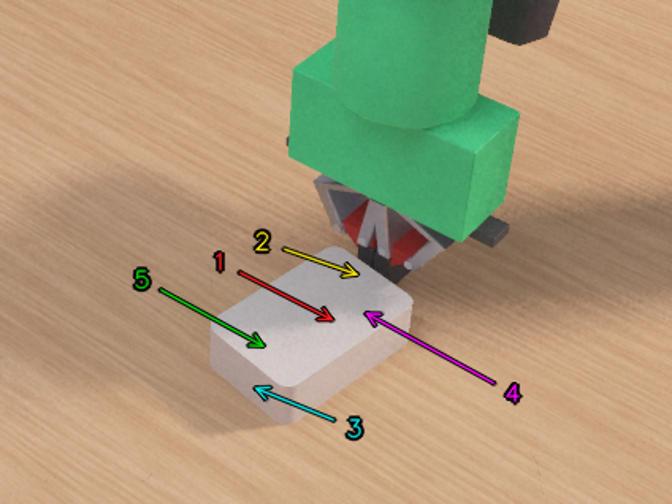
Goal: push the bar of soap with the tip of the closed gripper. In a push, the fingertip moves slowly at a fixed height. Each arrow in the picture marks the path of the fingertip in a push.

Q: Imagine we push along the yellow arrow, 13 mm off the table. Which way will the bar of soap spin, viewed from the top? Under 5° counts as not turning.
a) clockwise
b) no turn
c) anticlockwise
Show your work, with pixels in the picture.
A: The push goes from (284, 249) to (356, 274).
In the picture, it goes mostly right.
The center of mass is at (311, 331).
The push's line passes above the center of mass.
Pushing right, above the center of mass, turns it clockwise.
Answer: a
